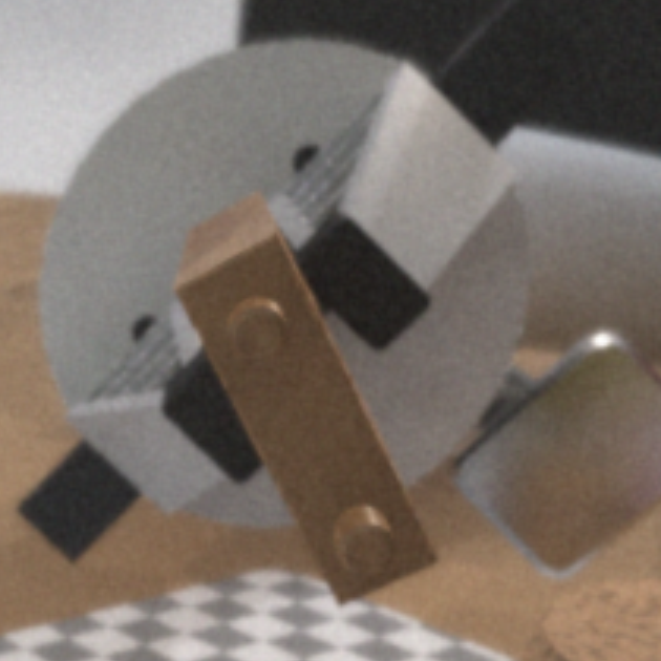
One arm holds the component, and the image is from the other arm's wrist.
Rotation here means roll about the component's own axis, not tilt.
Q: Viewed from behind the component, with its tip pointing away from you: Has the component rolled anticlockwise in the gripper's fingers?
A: yes
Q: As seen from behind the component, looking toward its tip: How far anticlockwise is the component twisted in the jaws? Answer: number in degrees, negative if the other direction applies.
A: 18
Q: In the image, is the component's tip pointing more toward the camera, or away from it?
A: toward
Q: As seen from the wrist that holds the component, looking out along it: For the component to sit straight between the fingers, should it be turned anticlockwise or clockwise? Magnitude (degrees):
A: clockwise, 18 degrees
